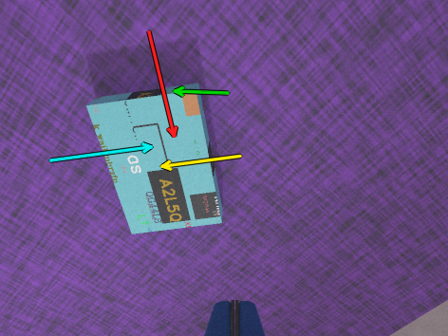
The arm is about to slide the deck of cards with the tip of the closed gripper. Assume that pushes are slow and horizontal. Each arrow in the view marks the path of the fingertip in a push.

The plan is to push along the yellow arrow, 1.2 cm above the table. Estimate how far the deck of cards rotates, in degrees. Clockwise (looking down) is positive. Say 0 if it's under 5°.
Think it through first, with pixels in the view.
The push goes from (240, 156) to (162, 166).
In the view, it goes mostly left.
The center of mass is at (162, 164).
The push's line passes through the center of mass.
Pushing left, through the center of mass, slides it with almost no turn.
Answer: 0
